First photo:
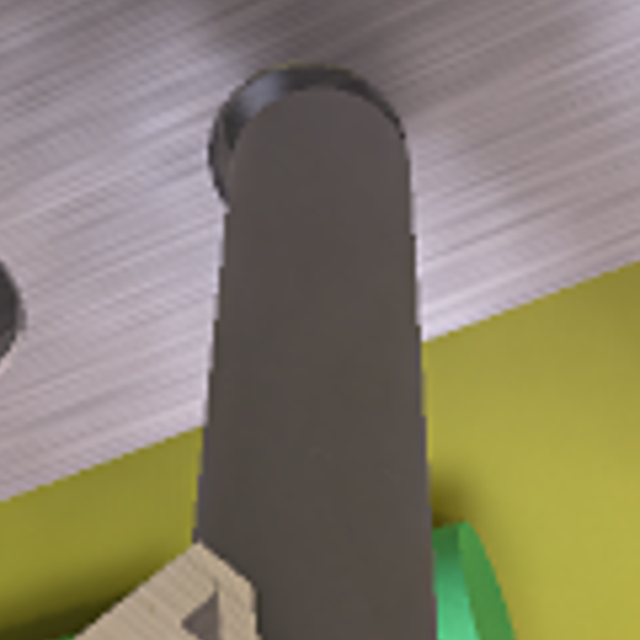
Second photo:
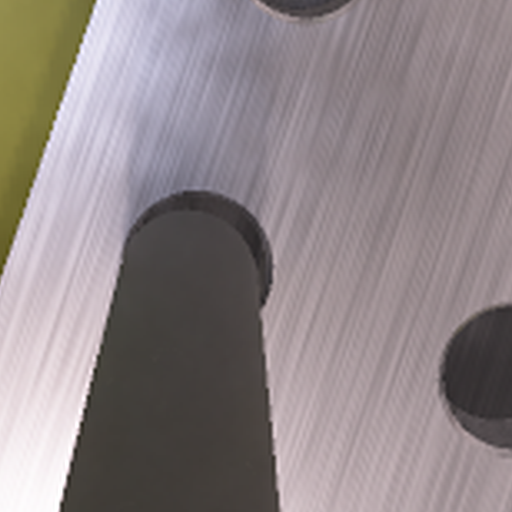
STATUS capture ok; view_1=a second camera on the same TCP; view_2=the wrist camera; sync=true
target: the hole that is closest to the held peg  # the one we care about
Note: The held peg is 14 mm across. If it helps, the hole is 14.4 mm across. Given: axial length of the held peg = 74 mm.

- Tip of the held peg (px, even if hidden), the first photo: x=320, y=163
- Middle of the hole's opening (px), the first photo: x=307, y=157
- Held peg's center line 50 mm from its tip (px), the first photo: x=312, y=547
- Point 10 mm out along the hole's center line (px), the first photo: x=302, y=210
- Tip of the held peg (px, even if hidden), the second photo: x=188, y=275
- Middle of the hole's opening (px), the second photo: x=197, y=268
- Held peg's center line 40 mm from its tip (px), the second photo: x=174, y=465
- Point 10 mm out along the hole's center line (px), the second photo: x=200, y=304
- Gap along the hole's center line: 0 mm
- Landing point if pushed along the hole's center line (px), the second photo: x=188, y=274
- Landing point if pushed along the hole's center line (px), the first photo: x=320, y=160

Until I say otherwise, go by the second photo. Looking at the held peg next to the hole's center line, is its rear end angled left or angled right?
Left

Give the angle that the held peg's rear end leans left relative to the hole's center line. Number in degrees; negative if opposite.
+3

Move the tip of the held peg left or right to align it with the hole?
Right

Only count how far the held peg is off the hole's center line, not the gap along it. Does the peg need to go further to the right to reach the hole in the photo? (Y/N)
Y

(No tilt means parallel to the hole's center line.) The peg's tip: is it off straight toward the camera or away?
Away, by 2°.

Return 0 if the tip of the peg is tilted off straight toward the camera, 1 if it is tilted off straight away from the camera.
1

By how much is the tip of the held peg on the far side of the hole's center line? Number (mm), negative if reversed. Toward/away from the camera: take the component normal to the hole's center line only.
+1

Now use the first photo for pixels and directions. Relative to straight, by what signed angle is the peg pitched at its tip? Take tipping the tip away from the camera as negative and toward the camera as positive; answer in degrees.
+3°
